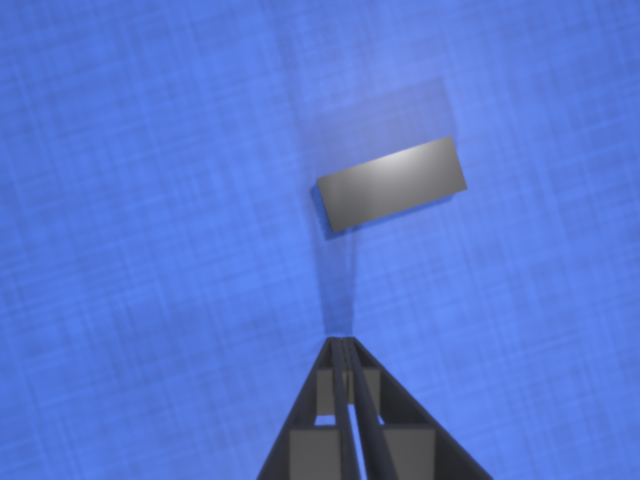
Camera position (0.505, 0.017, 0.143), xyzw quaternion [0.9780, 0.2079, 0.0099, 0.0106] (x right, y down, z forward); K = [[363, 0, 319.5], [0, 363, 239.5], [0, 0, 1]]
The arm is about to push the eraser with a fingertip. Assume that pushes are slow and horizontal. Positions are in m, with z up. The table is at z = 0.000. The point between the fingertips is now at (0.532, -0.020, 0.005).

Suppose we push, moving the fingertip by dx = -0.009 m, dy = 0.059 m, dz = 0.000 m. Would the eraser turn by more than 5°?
Yes.
